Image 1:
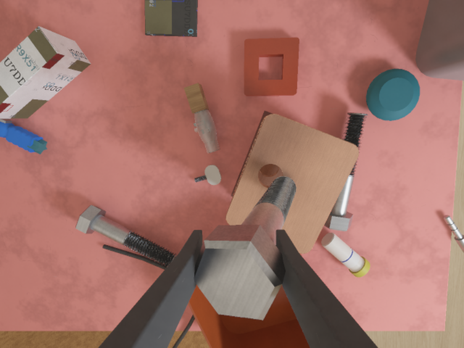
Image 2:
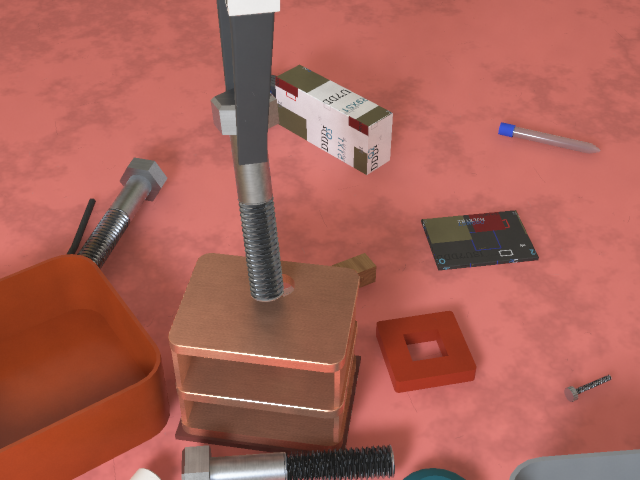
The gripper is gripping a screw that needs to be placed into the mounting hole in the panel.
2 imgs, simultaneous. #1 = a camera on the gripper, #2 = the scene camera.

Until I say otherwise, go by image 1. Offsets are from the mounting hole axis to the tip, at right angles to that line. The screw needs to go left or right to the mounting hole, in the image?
Left

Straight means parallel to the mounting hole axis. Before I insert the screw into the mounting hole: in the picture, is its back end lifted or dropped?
Dropped

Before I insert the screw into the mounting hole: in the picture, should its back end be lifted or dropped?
Lifted

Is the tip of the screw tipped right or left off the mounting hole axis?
Right

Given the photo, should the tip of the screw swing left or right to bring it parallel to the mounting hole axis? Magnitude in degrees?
Left, 14°

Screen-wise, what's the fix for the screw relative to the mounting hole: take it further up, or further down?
Take it further up on the screen.
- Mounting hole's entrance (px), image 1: (270, 176)
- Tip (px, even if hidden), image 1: (283, 187)
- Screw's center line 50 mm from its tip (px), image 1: (271, 210)
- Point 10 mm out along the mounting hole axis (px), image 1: (271, 179)
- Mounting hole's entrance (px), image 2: (278, 285)
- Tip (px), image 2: (267, 293)
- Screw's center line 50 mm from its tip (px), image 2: (258, 217)
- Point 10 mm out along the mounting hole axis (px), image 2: (277, 273)
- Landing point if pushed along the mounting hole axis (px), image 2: (267, 299)
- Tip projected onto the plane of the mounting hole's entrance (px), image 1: (283, 185)

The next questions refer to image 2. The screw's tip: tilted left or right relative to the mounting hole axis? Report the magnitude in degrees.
Right, 4°

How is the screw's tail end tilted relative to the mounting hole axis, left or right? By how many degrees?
Left, 4°
